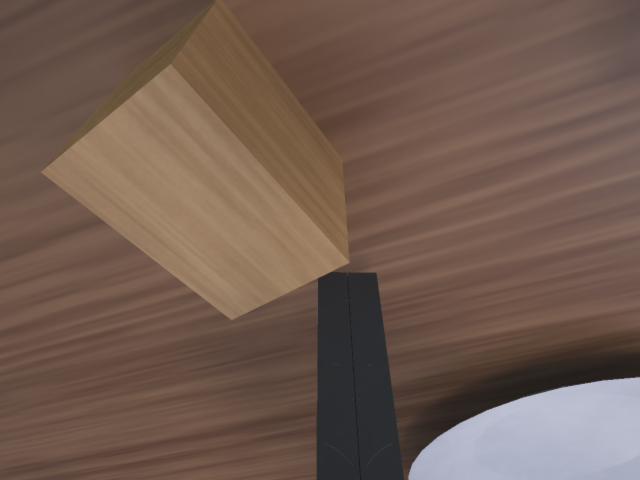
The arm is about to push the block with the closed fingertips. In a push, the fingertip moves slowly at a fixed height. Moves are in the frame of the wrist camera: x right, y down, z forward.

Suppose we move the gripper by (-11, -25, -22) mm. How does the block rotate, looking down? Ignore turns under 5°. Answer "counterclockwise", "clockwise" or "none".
counterclockwise
